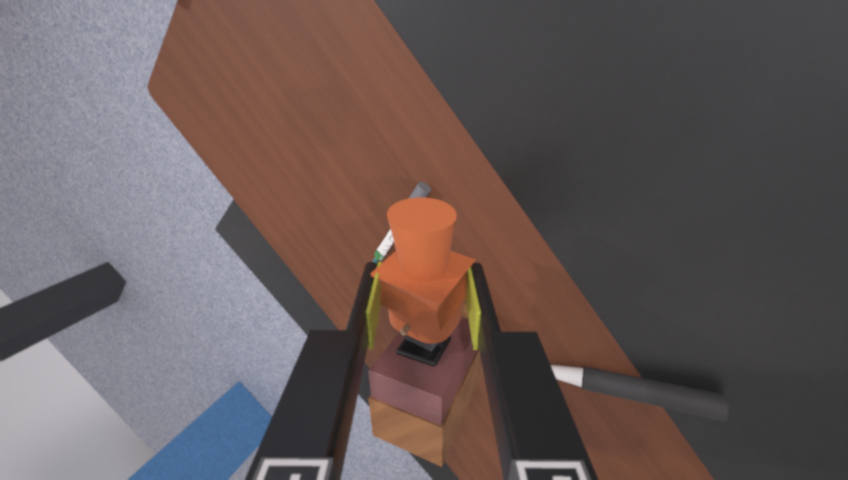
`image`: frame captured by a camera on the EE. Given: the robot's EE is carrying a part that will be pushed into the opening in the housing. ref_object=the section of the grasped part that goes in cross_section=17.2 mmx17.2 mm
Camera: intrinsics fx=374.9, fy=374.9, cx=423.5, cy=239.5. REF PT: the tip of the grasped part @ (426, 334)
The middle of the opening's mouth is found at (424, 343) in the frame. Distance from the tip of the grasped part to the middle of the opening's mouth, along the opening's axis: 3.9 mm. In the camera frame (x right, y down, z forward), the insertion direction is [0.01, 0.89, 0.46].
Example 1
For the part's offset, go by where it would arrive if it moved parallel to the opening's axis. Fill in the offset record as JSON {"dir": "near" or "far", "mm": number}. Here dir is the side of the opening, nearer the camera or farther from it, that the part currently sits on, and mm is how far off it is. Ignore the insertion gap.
{"dir": "far", "mm": 2.3}

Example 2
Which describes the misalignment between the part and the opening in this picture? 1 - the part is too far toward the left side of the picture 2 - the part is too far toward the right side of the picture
2

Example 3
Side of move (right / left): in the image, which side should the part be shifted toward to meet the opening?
Left

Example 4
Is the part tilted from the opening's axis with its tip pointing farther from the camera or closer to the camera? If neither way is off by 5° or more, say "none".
Farther

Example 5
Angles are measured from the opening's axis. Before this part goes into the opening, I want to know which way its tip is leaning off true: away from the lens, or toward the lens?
Away from the lens

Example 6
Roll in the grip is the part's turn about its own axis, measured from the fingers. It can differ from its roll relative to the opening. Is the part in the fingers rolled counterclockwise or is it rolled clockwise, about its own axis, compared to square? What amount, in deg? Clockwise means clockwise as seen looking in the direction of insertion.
Clockwise, 31.4°

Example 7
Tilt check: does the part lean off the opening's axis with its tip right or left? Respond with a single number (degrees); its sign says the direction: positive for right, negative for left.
0.8
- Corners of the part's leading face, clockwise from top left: (421, 319), (446, 330), (431, 351), (405, 338)
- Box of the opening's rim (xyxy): [399, 327, 447, 360]
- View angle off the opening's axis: 47.1°
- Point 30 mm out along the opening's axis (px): (423, 297)
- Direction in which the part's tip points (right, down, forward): [0.03, 0.81, 0.58]
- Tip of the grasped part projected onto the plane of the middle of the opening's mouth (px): (426, 340)
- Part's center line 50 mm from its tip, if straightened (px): (424, 254)
